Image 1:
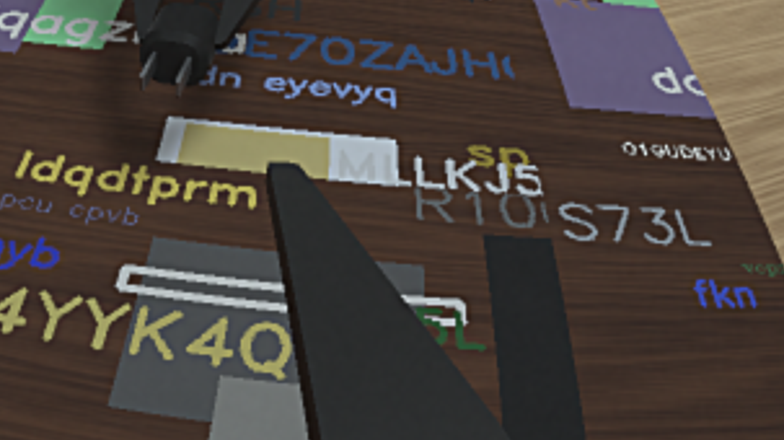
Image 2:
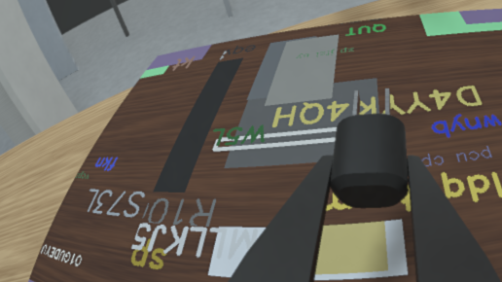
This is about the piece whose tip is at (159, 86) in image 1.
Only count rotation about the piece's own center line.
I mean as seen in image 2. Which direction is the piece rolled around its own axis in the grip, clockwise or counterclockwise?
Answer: counterclockwise
